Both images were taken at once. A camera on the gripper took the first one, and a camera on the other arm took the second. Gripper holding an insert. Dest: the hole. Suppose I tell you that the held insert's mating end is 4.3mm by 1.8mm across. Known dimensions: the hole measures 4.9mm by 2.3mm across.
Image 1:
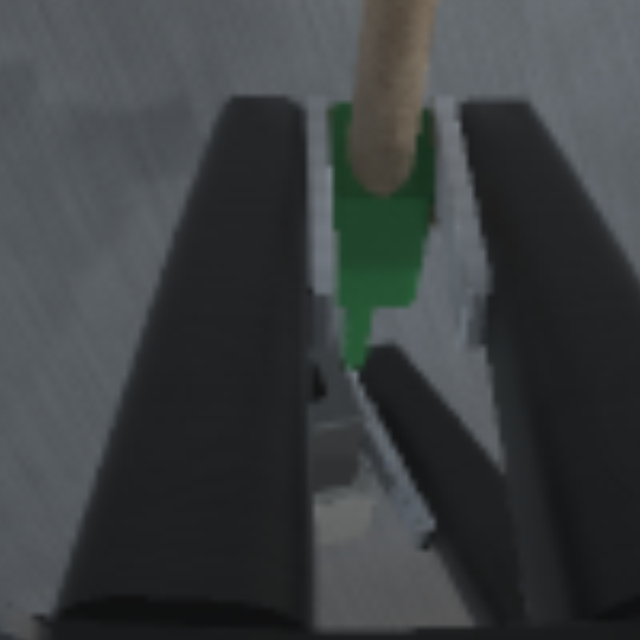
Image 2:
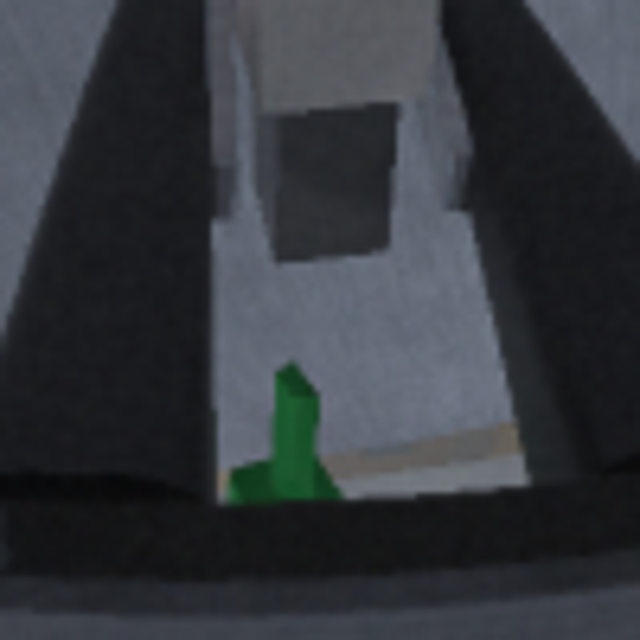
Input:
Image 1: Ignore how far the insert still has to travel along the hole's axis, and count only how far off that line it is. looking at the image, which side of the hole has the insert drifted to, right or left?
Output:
right

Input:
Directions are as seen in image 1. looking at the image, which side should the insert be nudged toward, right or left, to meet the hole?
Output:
left

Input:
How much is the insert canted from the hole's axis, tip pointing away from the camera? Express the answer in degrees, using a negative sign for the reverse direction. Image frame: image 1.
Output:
0

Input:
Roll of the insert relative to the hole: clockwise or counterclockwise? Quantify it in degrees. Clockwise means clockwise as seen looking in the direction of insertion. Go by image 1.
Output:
Hard to tell from this view: probably between 39° clockwise and 7° clockwise. A closer look or another angle would help.

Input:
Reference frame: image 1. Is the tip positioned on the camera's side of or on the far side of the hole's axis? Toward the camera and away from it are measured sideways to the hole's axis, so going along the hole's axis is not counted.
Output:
Camera's side

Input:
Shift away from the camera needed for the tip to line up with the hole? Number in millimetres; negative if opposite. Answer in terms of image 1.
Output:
3

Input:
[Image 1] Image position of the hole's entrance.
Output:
[308, 380]

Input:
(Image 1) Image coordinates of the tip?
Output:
[353, 349]

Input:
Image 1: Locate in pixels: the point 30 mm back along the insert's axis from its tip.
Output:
[385, 115]

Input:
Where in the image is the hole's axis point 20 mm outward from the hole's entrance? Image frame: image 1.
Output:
[320, 256]

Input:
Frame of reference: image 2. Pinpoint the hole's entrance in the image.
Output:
[317, 217]

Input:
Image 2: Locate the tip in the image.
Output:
[295, 381]

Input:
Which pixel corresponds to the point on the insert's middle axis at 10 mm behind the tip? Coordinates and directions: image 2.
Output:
[291, 470]

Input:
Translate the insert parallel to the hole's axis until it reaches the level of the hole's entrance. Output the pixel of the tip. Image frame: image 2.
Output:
[301, 259]

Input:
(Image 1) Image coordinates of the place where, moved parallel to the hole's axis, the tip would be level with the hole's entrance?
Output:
[343, 416]
